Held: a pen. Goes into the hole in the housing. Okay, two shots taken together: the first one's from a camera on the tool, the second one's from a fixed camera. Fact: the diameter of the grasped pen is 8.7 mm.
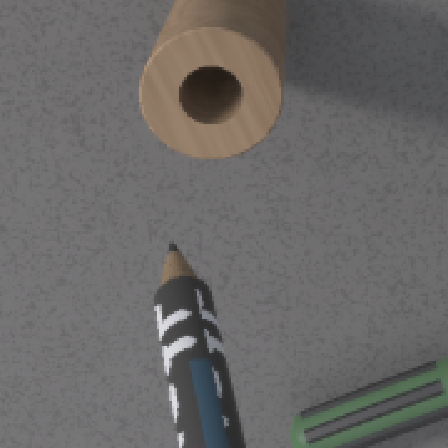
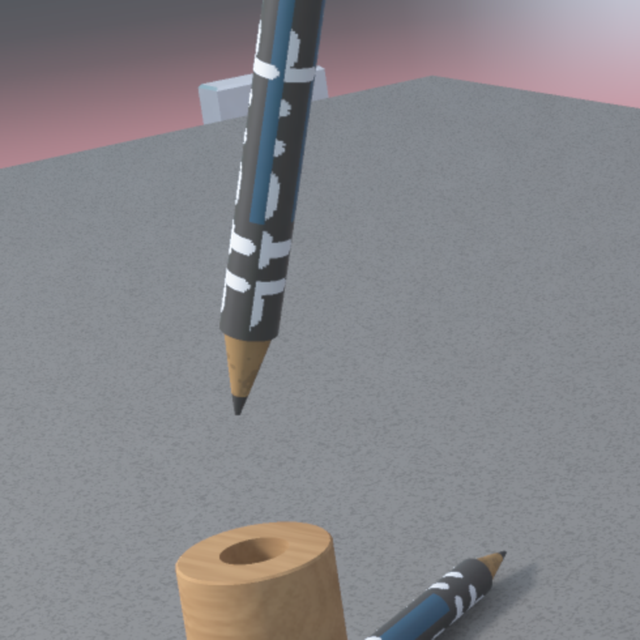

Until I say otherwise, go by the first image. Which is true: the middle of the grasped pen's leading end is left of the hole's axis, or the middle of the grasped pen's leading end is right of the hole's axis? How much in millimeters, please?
left, 0.6 mm

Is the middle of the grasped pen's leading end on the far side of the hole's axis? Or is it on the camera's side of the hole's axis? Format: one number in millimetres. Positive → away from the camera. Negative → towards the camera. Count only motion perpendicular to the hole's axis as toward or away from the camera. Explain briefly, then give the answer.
The first image: leading end at (172, 244), hole at (211, 95)
The second image: leading end at (237, 414), hole at (254, 550)
Let g be the gap along the axis, d the offset away from the first image's camera, and s the offset to the right in the first image
s ≈ -0.6 mm
In the first image it looks 24.5 mm out along the axis: 0.31 g + 0.95 d = 24.5
In the second image it looks 20.2 mm out along the axis: 0.94 g - 0.35 d + 0.02 s = 20.2
Solving: g = 27.7 mm, d = 16.7 mm
Answer: 16.7

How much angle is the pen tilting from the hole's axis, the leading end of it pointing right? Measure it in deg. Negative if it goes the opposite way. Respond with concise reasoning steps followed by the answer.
Leading end at (172, 244)
30 mm back along its center line: (197, 372)
If it were straight, that would be at (151, 337)
The difference has a component of 53.6 px right
At about 7.25 px/mm, that's 53.6 / 7.25 = 7.4 mm
Its rear end leans asin(7.4 / 30) = 14° that way, so its leading end points left
Answer: -14

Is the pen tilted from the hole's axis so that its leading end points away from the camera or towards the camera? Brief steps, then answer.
Leading end at (172, 244)
30 mm back along its center line: (197, 372)
If it were straight, that would be at (151, 337)
The difference has a component of 30.5 px away from the camera
At about 6.18 px/mm, that's 30.5 / 6.18 = 4.9 mm
Its rear end leans asin(4.9 / 30) = 9° that way, so its leading end points towards the camera
Answer: towards
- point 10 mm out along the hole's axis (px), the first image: (206, 113)
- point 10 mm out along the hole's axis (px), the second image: (245, 491)
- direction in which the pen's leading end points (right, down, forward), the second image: [-0.18, 0.94, 0.28]
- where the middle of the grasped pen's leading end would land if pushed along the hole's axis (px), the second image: (264, 588)
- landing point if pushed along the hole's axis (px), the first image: (187, 179)

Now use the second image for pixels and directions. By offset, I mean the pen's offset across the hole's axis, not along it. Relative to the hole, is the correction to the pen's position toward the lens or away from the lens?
Away from the lens

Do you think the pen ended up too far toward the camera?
Yes

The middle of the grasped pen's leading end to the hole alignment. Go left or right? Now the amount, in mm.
left, 0.6 mm
